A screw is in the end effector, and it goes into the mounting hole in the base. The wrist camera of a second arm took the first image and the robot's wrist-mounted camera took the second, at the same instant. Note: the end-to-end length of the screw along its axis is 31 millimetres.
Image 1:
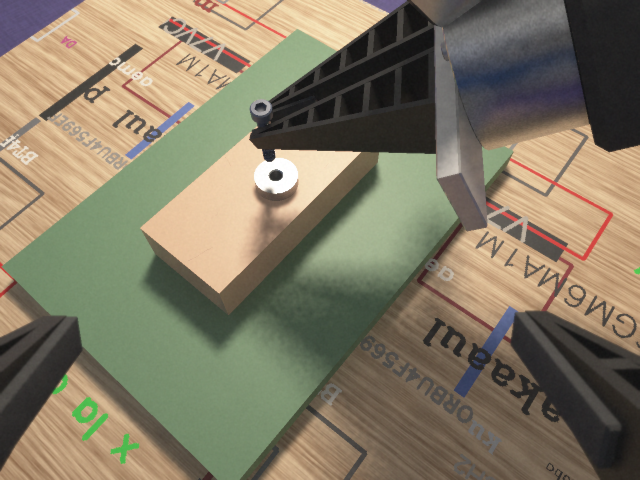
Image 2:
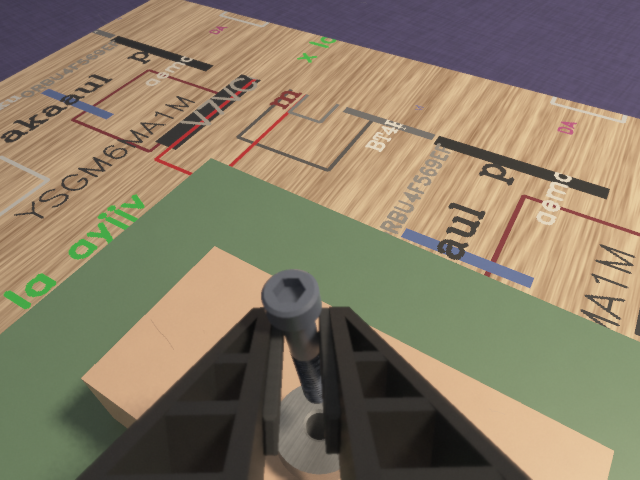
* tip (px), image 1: (269, 157)
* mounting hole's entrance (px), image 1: (275, 175)
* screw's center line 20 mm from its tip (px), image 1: (264, 126)
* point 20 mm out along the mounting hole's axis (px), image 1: (271, 143)
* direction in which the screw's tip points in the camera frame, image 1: [0.02, 0.41, 0.91]
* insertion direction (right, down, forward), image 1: [0.01, 0.49, 0.87]
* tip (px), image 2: (317, 391)
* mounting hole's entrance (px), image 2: (319, 425)
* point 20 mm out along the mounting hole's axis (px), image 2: (316, 377)
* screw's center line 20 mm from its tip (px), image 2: (301, 333)
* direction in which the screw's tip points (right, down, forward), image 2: [0.12, 0.65, 0.75]
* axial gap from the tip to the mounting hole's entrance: 11.7 mm
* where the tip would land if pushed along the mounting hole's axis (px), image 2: (319, 417)
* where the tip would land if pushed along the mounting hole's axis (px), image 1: (272, 175)
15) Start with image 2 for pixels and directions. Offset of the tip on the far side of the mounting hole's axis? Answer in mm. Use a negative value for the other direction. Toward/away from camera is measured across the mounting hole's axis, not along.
+1.5
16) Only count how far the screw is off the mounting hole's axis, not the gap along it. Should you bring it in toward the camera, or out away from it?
In toward the camera
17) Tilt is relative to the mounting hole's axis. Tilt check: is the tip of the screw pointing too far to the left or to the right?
right
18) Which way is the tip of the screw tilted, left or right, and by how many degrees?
Right, 5 degrees
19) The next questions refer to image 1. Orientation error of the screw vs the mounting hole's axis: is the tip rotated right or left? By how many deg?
1° right
